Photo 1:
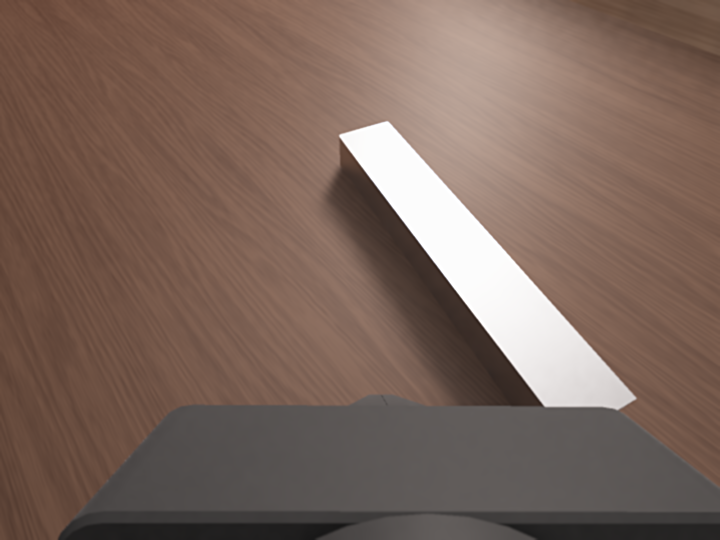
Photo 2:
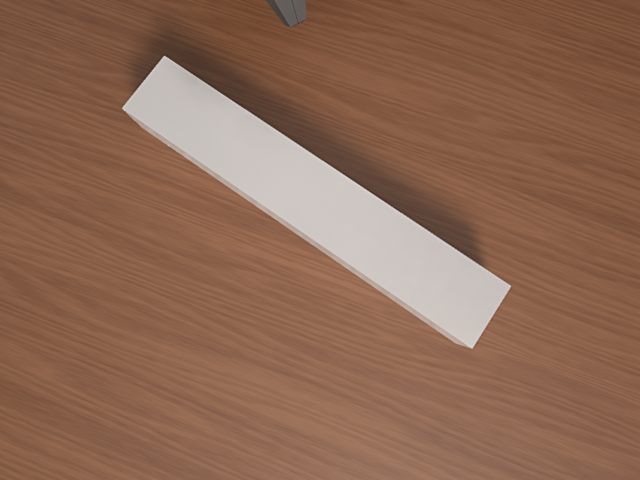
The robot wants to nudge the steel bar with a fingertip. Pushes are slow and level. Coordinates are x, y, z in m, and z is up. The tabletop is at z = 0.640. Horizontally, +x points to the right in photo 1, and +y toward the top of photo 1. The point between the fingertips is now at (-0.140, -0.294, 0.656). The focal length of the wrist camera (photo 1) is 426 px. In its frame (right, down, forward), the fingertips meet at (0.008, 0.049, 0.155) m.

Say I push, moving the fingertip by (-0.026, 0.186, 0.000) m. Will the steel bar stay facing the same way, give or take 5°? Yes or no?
Yes
